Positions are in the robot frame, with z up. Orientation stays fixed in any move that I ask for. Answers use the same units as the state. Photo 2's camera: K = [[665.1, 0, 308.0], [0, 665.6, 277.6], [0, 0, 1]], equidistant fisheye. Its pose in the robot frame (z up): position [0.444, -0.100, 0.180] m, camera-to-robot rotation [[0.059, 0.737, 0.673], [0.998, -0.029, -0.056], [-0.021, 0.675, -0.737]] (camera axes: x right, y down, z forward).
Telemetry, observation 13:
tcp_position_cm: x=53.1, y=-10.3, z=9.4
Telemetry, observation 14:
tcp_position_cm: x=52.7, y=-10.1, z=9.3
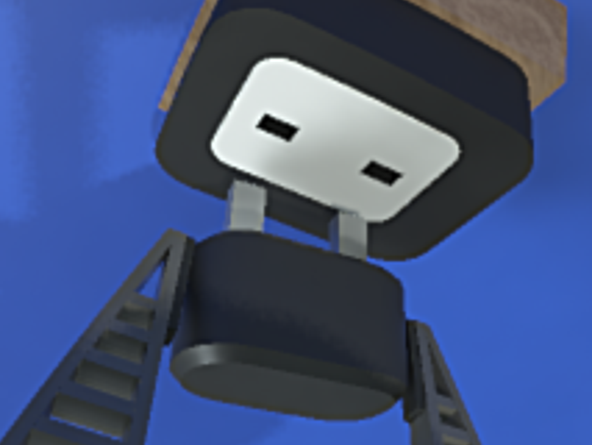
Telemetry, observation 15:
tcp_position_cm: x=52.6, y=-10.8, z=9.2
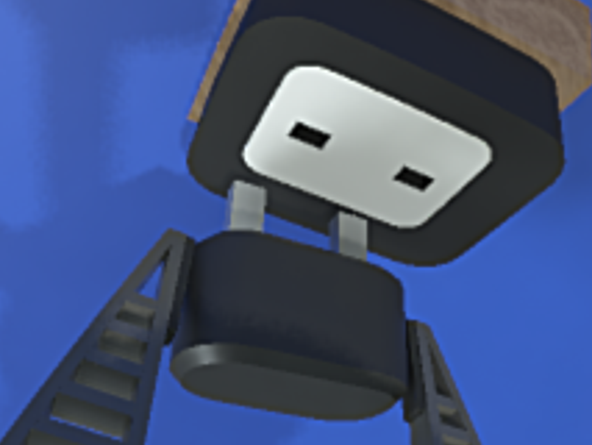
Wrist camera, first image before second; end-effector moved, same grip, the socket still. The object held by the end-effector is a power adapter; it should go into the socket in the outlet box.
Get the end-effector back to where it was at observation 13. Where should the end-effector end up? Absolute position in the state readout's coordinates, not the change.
x=53.1, y=-10.3, z=9.4
